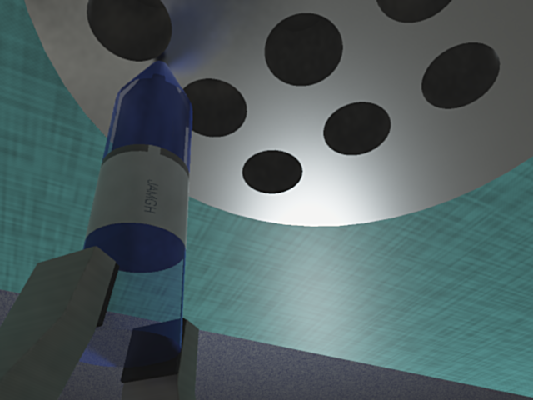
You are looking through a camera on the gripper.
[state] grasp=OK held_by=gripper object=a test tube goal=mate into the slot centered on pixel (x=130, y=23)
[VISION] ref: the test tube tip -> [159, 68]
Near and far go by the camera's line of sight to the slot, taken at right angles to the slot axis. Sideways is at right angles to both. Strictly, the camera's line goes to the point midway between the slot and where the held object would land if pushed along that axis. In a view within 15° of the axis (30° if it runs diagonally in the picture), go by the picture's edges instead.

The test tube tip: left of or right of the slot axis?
right

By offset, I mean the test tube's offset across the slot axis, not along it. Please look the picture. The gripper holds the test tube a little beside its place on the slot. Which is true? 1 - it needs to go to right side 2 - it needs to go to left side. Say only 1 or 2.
2

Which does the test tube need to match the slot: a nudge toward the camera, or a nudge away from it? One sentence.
It needs a nudge toward the camera.

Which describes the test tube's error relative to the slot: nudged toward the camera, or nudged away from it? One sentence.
It's nudged away from the camera.

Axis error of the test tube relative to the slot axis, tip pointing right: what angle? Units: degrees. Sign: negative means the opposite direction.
-6

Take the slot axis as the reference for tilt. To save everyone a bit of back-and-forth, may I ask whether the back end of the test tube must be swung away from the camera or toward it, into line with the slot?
Toward

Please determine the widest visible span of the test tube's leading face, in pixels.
18 px

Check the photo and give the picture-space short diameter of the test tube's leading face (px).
14 px

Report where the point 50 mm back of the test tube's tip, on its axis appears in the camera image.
[148, 156]

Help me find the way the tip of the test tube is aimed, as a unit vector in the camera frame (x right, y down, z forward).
[-0.07, -0.80, 0.60]

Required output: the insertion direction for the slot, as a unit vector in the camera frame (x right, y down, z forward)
[0.00, -0.73, 0.68]

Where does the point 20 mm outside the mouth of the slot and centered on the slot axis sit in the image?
[118, 48]

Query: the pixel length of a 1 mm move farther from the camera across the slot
2.3

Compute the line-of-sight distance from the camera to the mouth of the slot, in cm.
18.7 cm

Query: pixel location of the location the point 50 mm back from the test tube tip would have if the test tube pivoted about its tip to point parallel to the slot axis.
[135, 145]

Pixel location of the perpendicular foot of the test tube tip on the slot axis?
[128, 26]

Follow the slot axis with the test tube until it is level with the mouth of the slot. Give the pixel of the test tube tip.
[160, 64]
